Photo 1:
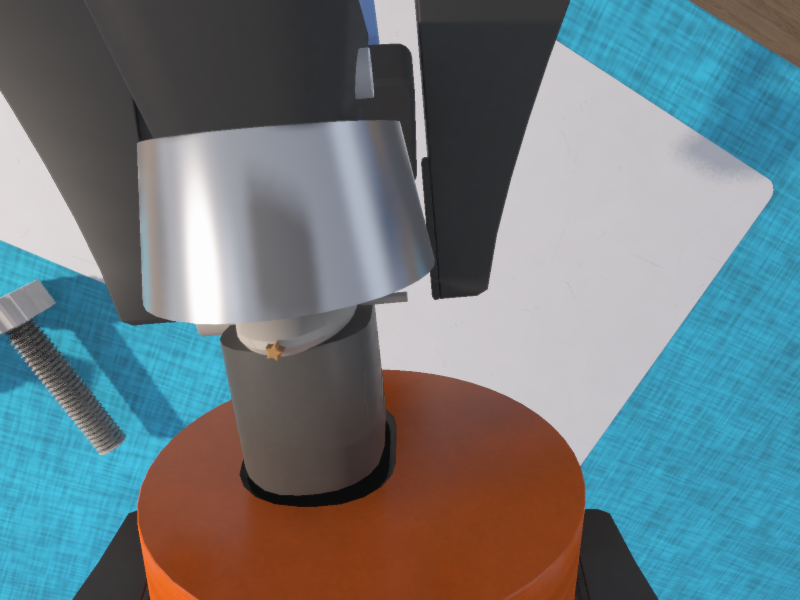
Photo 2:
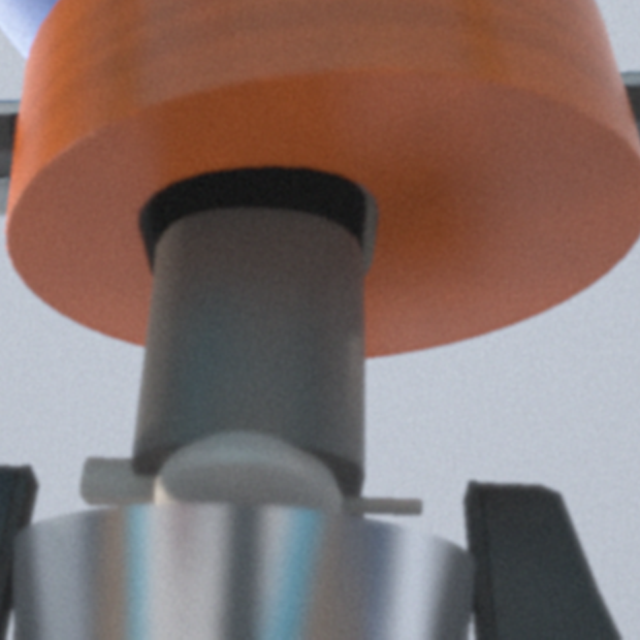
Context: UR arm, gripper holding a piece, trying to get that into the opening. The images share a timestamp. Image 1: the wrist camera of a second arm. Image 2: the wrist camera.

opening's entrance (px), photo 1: (324, 442)
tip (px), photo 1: (322, 439)
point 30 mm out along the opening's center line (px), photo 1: (315, 259)
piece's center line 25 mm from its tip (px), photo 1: (299, 285)
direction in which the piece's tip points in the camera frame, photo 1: [0.09, 0.95, 0.29]
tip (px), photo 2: (262, 270)
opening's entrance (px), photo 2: (260, 245)
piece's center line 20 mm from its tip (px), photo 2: (250, 478)
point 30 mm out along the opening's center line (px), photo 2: (273, 573)
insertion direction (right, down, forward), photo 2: [-0.05, -0.81, 0.58]
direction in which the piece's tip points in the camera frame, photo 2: [0.04, -0.82, 0.58]
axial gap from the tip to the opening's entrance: 2 mm
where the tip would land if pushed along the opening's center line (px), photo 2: (262, 254)
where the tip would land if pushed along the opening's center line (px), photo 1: (322, 450)

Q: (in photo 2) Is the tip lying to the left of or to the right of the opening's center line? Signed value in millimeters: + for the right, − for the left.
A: 0

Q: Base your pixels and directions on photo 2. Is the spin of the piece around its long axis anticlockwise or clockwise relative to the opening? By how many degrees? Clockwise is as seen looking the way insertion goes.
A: 0 degrees

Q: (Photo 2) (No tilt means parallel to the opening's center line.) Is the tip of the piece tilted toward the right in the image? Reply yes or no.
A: yes

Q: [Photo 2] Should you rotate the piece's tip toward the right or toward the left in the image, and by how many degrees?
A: Toward the left, 5°

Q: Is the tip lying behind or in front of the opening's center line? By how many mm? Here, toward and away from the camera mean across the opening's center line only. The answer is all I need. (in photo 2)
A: behind, 2 mm

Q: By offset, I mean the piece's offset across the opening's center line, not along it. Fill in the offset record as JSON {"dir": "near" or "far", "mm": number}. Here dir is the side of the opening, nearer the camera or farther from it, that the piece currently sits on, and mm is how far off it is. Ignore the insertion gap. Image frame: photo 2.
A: {"dir": "far", "mm": 2}
